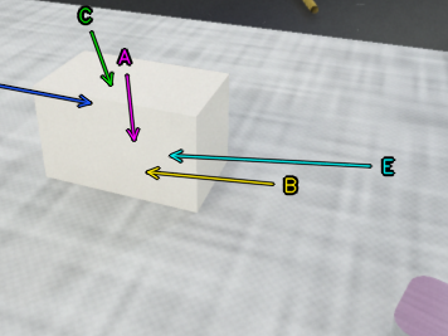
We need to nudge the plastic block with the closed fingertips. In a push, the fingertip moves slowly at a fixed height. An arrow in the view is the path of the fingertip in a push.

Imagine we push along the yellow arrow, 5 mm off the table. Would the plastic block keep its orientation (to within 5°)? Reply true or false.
false
